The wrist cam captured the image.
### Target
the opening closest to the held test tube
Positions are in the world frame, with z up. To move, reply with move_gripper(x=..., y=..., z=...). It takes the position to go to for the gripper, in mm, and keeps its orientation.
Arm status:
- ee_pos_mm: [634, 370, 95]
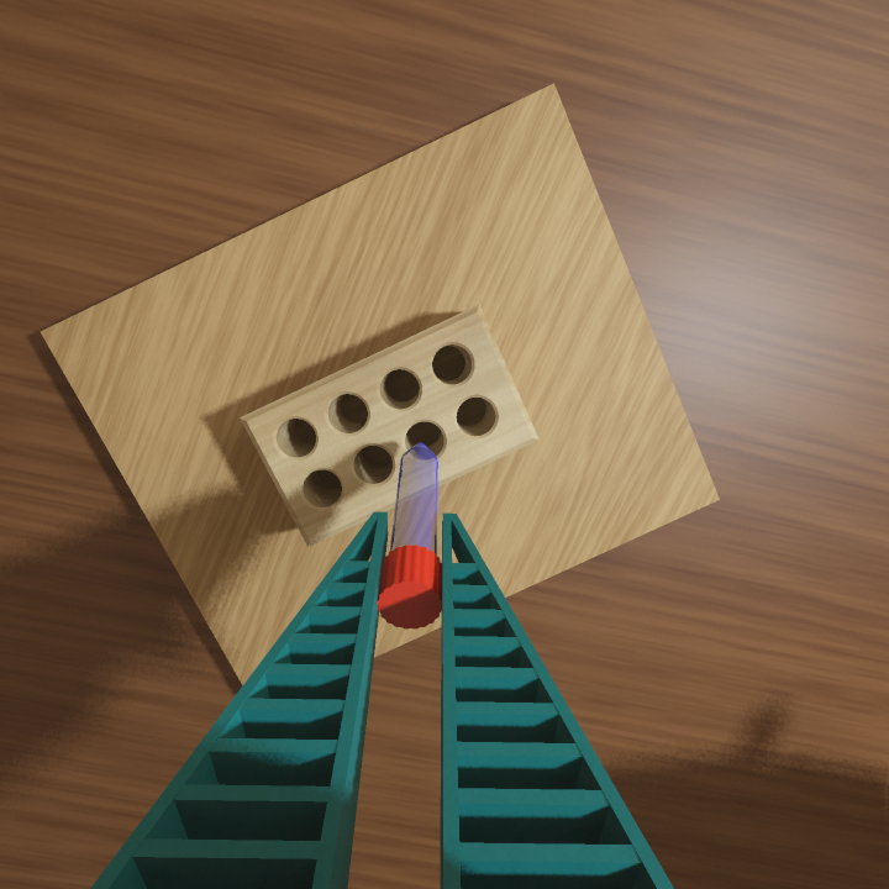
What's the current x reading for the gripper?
634 mm

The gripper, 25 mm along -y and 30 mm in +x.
move_gripper(x=664, y=345, z=95)
